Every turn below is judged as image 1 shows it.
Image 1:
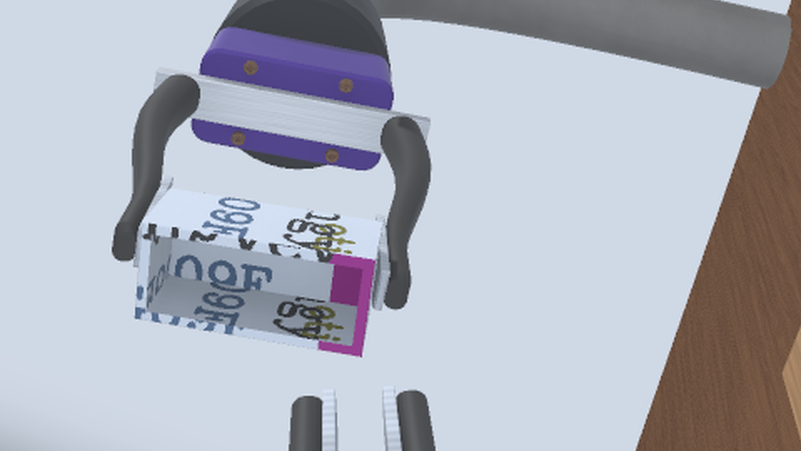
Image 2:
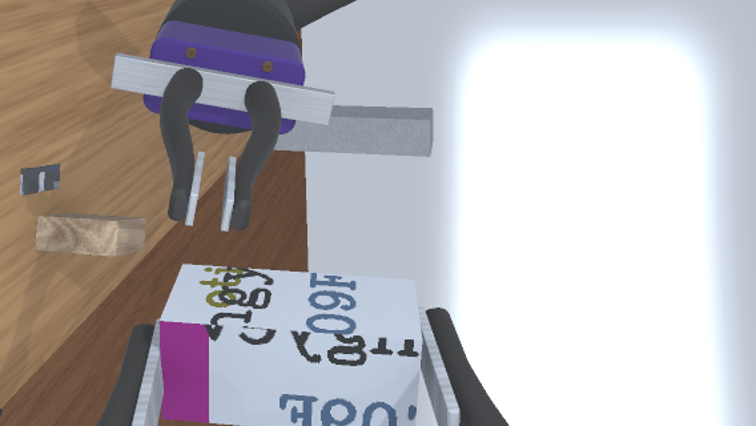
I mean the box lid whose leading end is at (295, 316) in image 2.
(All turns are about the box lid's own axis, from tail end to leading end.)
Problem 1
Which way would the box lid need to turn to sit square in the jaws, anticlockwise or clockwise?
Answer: Clockwise
